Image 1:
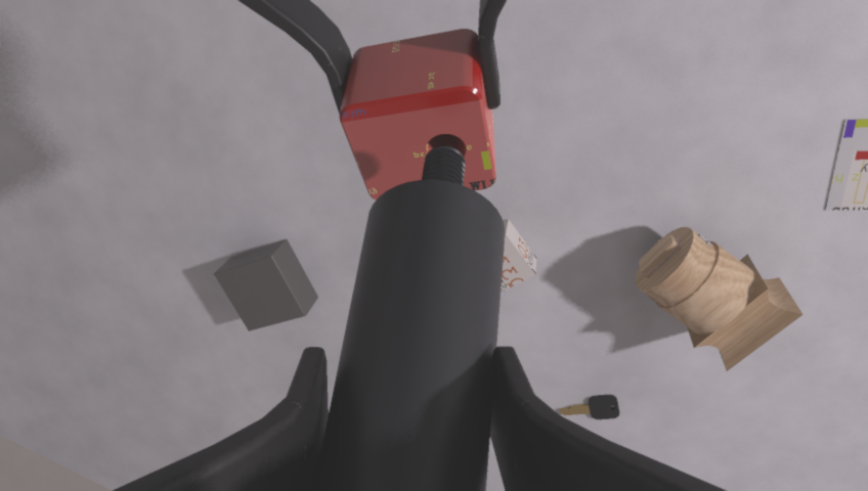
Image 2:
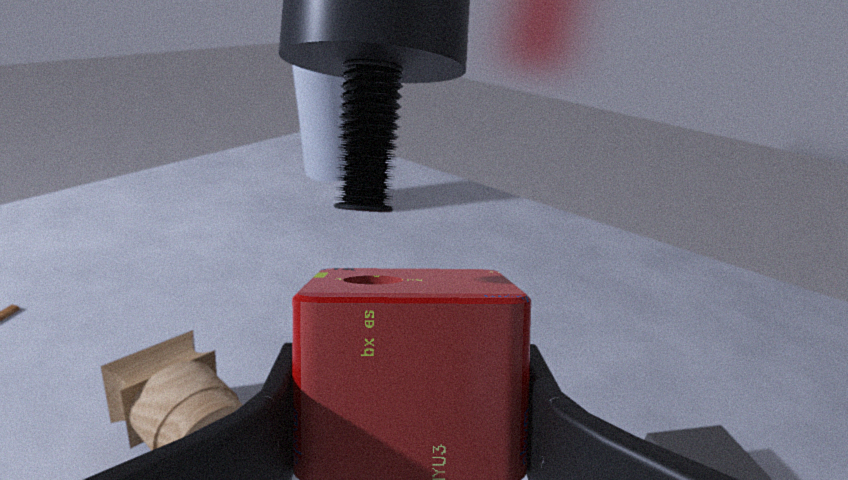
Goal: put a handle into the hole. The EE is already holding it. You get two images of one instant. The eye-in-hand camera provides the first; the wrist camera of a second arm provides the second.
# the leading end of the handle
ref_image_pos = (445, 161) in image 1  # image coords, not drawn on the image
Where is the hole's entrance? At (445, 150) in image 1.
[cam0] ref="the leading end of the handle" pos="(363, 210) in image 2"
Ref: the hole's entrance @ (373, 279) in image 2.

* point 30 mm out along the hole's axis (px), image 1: (443, 234)
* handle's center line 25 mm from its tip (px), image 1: (434, 238)
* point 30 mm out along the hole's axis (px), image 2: (373, 104)
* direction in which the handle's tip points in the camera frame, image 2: [-0.08, 0.99, 0.09]
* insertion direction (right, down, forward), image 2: [-0.01, 1.00, 0.08]
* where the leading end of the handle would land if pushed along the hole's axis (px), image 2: (363, 285)
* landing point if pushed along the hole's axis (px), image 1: (446, 129)
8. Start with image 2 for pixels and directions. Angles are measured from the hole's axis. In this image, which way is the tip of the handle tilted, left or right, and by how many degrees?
Left, 3.8 degrees
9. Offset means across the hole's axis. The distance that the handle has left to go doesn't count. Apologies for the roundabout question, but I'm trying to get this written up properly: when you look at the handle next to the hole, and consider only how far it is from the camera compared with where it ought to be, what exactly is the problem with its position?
It's too close to the camera
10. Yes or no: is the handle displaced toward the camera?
Yes
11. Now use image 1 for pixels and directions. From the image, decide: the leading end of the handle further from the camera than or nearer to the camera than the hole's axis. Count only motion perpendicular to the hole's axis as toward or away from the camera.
nearer
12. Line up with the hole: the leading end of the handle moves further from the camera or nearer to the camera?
further
